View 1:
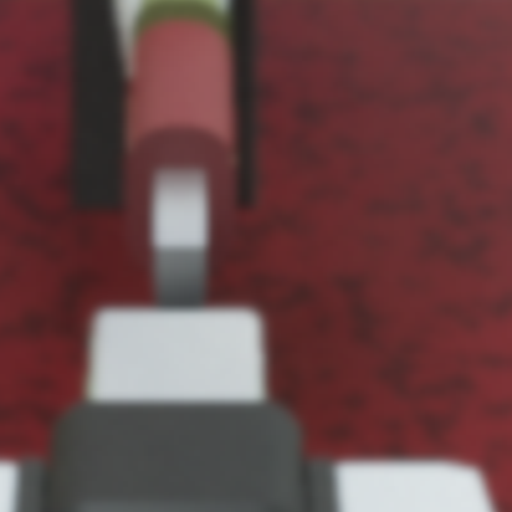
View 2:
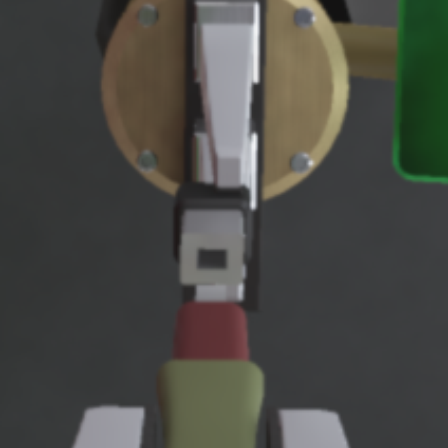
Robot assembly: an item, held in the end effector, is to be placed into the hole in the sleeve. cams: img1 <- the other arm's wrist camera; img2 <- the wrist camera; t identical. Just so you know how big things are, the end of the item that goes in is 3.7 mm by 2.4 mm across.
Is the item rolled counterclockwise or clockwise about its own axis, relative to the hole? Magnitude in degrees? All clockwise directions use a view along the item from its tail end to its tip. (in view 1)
0°
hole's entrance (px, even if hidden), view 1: (176, 403)
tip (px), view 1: (180, 279)
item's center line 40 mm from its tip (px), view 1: (180, 42)
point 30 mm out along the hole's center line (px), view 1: (176, 181)
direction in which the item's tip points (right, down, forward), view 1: [0.00, 0.21, -0.98]
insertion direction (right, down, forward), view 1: [0.00, 0.21, -0.98]
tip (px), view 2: (210, 293)
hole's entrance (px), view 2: (212, 259)
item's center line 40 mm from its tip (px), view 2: (209, 423)
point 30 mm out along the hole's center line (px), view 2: (211, 334)
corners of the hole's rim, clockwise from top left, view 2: (197, 248), (227, 249), (227, 269), (196, 269)
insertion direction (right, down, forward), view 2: [0.02, -0.20, 0.98]
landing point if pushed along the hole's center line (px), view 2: (211, 257)
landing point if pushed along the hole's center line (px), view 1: (181, 405)
